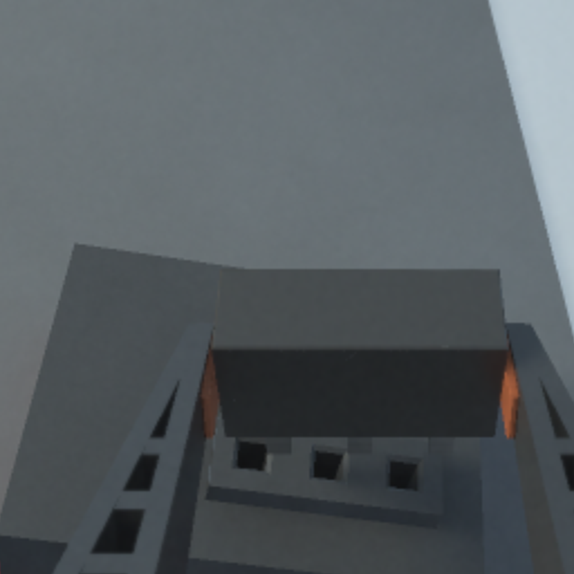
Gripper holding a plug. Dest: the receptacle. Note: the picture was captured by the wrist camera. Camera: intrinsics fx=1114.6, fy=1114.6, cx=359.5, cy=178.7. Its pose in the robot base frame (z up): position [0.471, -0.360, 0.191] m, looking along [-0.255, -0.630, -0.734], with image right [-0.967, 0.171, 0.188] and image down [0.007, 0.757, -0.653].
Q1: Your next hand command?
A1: Tilt the plug's top 11 degrees to the right, pivoting on its leading end. Twist it 2 degrees clockwise, as seen from its top. Move the plug 3 mm to the left. Then guide it straight in.

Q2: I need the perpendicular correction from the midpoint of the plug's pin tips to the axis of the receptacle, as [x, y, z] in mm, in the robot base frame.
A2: [2.8, -1.5, 0.0]

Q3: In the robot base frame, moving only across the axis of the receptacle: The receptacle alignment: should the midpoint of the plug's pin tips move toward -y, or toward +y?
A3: -y

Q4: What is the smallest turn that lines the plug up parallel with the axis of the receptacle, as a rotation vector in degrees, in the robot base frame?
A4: [-4, -10, 0]

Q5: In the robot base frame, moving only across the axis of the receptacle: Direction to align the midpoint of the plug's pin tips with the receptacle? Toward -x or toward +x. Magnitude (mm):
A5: 3 mm +x

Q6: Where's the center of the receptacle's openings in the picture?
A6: x=329, y=463

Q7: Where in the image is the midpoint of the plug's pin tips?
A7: x=359, y=442

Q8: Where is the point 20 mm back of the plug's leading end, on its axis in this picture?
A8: x=359, y=365

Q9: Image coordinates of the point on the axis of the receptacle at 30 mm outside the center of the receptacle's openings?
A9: x=366, y=361

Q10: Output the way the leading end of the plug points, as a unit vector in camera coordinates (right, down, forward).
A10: [0.00, 0.70, 0.72]

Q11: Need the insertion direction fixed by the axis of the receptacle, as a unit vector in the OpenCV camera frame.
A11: [-0.19, 0.65, 0.73]

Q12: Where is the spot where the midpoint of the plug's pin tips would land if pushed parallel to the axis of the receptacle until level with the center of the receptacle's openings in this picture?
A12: x=348, y=471
